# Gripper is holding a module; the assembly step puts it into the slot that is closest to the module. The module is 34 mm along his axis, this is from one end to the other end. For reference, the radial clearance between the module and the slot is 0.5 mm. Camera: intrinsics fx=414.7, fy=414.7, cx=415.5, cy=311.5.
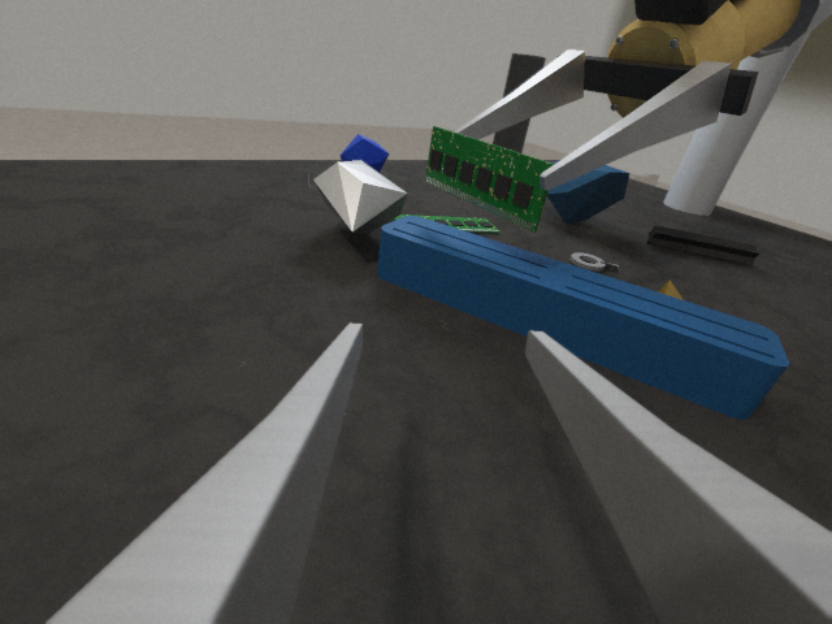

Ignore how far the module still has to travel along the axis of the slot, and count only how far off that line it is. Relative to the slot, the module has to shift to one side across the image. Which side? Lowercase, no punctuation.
right
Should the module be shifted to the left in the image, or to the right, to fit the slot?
It should be shifted to the right.
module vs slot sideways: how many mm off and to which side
4.4 mm, left
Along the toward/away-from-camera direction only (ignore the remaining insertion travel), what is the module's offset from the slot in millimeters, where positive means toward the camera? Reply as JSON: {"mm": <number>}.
{"mm": -3.6}
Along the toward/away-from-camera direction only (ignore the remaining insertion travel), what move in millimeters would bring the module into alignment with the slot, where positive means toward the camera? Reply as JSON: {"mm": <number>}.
{"mm": 3.6}
